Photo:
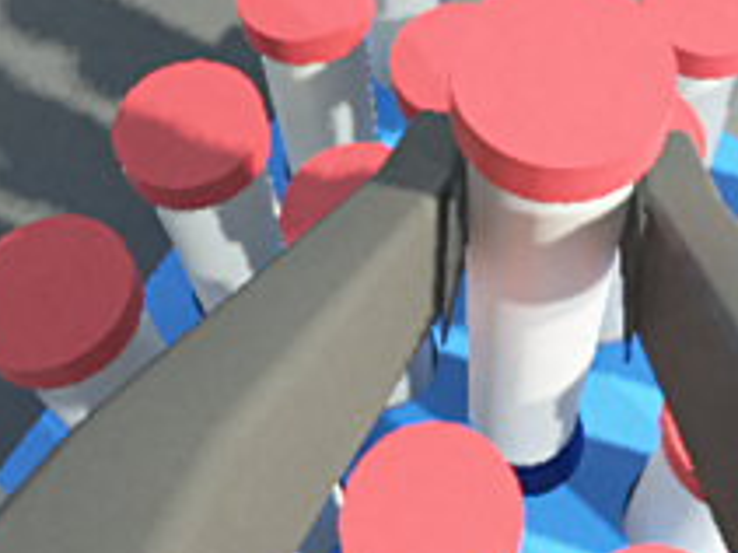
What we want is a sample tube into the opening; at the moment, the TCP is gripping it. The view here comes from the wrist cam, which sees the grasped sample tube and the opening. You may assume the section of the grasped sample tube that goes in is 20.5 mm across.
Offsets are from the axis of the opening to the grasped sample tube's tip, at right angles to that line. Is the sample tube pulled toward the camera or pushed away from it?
pushed
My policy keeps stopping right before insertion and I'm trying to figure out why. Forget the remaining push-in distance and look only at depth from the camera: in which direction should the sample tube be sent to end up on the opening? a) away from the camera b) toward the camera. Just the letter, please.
b
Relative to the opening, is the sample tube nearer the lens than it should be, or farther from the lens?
Farther
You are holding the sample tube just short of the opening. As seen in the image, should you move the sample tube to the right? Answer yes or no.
Yes
